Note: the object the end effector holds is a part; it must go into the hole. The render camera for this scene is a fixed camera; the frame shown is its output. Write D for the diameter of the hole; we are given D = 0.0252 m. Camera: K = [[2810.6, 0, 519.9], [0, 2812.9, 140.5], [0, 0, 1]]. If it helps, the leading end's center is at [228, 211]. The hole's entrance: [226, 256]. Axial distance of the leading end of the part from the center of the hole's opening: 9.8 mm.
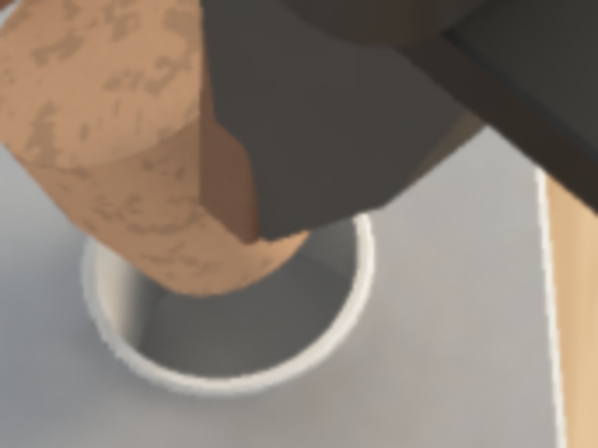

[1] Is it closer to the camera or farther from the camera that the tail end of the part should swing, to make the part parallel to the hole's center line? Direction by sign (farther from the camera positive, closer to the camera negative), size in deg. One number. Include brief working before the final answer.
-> If it were straight, the part would be seen about 28° from end-on
It's seen about 44° from end-on
Its tail end leans 44 - 28 = 16° farther from the camera, so its leading end points closer to the camera
Answer: -16
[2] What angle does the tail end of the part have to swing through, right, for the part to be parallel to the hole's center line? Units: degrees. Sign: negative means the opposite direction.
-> 12
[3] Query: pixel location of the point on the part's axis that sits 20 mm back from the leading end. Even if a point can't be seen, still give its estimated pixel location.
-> [138, 77]
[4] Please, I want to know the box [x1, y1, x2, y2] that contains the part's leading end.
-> [135, 131, 321, 294]
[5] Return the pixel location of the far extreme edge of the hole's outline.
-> [193, 146]
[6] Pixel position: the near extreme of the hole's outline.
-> [261, 372]
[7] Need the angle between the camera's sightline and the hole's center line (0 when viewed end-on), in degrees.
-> 27 degrees
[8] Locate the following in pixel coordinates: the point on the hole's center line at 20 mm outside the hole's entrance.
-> [196, 158]
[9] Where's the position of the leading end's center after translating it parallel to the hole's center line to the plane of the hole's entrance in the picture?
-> [242, 257]
